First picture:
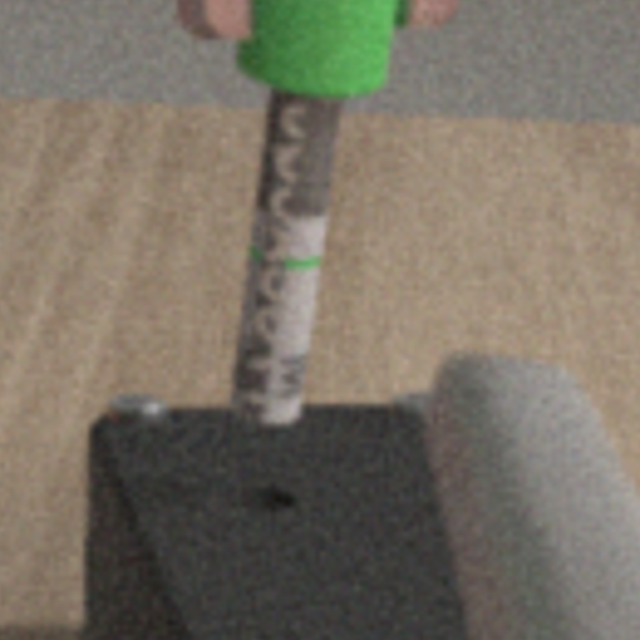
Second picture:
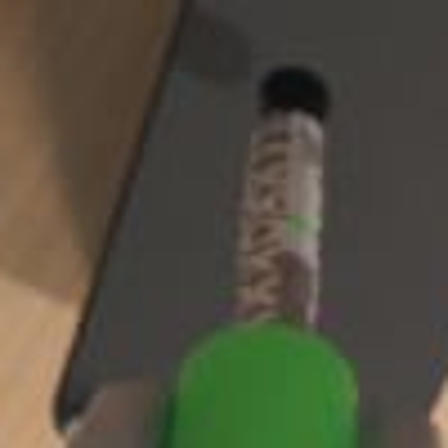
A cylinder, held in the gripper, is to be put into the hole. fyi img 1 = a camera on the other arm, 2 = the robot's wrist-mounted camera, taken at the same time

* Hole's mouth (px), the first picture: (259, 498)
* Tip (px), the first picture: (263, 409)
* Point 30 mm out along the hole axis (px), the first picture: (270, 200)
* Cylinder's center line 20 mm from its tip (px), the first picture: (289, 217)
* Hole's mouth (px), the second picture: (293, 100)
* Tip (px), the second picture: (288, 140)
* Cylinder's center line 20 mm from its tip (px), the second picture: (277, 271)
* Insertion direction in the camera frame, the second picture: [-0.04, -0.54, 0.84]
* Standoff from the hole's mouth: 9.1 mm
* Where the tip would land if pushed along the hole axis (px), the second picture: (294, 99)
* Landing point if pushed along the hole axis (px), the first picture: (260, 498)
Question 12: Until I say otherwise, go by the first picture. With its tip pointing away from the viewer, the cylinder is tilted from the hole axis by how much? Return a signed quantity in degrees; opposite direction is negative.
7
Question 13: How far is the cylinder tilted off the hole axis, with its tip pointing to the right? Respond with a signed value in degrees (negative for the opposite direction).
-5
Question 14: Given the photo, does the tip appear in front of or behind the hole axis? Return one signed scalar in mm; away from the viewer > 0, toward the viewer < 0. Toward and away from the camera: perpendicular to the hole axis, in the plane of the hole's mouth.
0.1
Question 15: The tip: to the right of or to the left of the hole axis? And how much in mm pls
0.1 mm right
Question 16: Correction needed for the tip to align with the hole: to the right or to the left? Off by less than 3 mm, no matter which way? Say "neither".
neither
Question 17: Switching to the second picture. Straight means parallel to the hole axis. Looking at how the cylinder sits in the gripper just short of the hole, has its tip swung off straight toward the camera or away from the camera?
Its tip has swung 8° toward the camera.
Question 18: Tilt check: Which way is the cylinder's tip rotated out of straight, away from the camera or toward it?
The tip is rotated 8° toward the camera.
